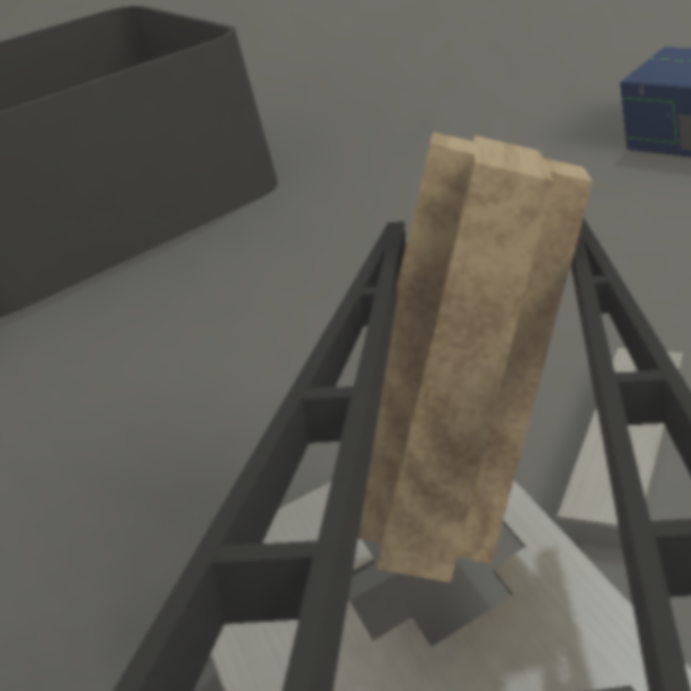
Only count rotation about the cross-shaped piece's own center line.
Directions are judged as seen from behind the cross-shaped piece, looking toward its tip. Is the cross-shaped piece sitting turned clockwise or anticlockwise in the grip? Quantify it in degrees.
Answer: 2° anticlockwise
